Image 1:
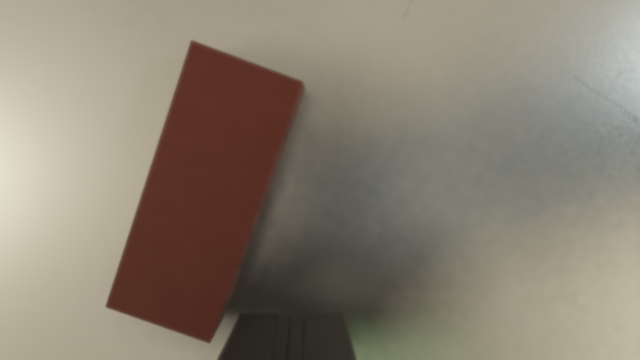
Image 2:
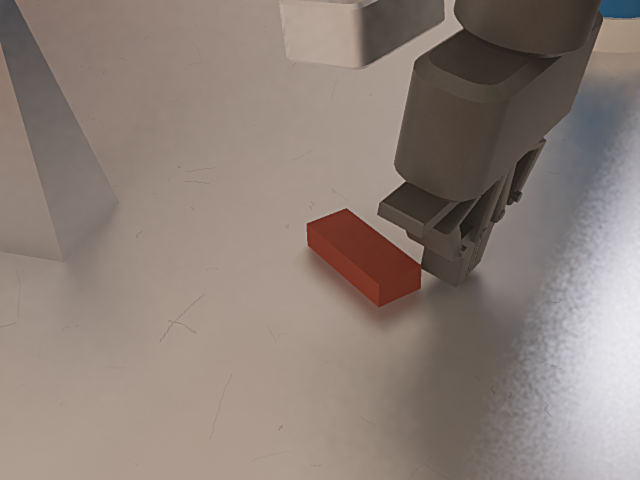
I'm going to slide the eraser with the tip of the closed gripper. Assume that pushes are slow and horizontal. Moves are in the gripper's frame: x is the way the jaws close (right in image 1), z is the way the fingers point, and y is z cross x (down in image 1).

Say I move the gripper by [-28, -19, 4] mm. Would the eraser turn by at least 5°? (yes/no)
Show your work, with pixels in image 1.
The push goes from [292, 348] to [154, 257].
In image 1, it goes mostly left.
The center of mass is at [209, 193].
The push's line passes below the center of mass.
Pushing left, below the center of mass, turns it clockwise.
Answer: yes
